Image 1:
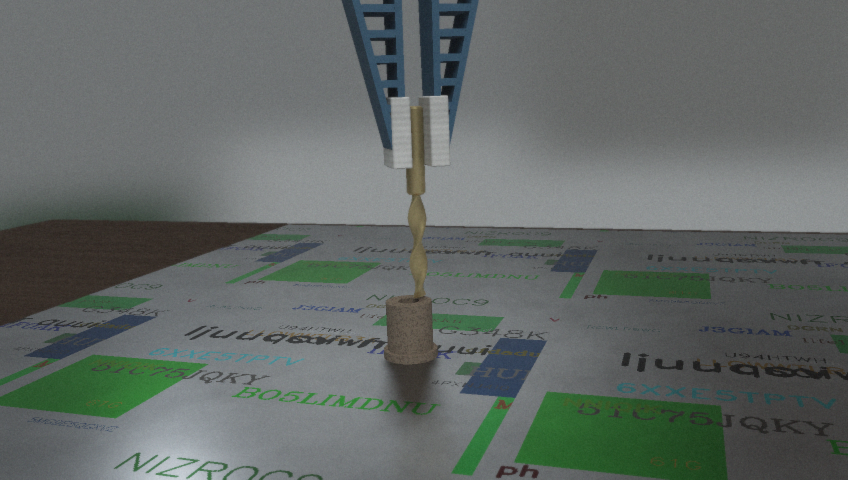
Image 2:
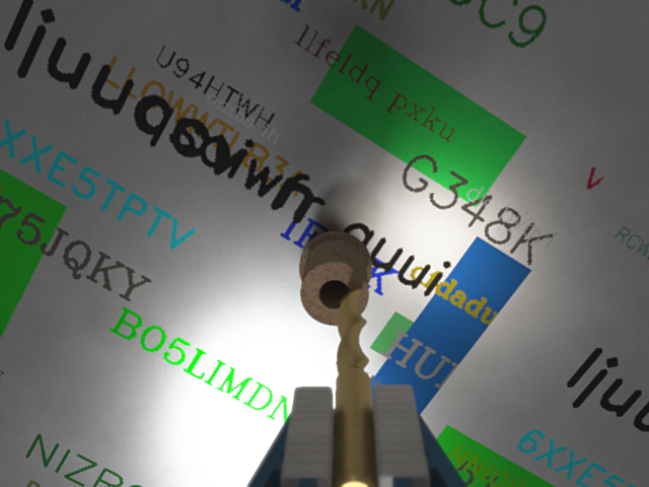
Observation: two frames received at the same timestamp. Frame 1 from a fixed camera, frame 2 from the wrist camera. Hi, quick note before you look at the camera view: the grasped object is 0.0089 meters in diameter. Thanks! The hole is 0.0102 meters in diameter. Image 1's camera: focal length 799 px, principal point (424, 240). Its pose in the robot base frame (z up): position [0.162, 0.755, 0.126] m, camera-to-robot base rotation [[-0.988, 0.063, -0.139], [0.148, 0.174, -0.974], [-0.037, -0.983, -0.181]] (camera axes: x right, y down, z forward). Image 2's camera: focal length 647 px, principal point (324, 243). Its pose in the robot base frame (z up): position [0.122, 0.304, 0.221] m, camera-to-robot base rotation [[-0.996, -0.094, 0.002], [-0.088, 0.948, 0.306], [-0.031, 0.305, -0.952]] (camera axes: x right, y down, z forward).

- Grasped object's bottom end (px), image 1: (419, 295)
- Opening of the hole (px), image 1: (408, 300)
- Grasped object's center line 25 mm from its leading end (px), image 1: (417, 245)
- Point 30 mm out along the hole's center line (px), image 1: (406, 239)
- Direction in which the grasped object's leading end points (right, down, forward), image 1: [0.03, 0.98, 0.22]
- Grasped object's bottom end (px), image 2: (351, 297)
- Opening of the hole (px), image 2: (334, 294)
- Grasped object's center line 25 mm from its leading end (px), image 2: (352, 333)
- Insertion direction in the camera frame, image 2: [0.03, -0.30, 0.95]
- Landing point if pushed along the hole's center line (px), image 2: (351, 294)
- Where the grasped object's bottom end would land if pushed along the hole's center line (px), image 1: (419, 299)
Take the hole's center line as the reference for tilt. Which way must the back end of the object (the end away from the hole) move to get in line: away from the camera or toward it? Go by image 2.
Toward it
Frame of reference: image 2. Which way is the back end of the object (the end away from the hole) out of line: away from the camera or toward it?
Away from the camera
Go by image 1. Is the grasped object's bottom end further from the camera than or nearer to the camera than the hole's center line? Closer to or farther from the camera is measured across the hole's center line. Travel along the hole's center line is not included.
Further
